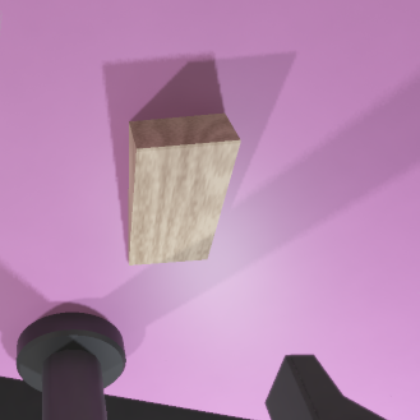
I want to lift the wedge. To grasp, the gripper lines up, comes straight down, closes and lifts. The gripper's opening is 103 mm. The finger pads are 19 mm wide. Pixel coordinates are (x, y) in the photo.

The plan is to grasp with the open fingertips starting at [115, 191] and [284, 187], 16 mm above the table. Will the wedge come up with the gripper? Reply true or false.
true
